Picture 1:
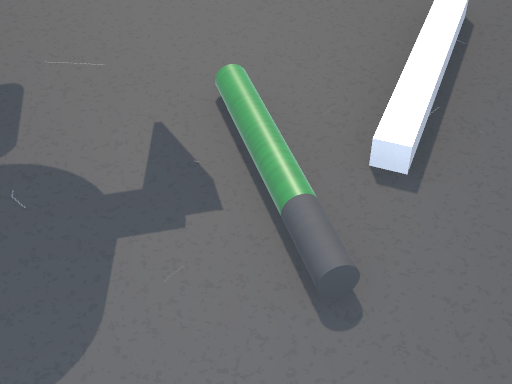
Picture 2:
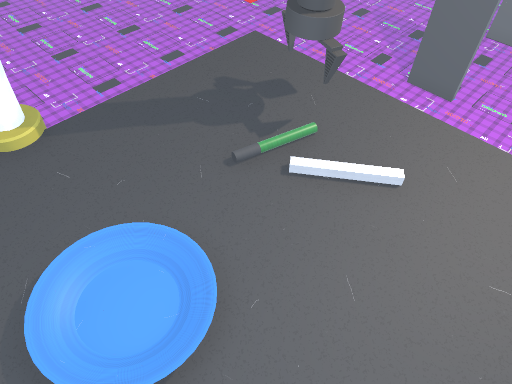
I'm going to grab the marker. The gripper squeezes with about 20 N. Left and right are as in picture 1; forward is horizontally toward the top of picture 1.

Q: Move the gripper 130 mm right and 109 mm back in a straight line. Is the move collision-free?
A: Yes
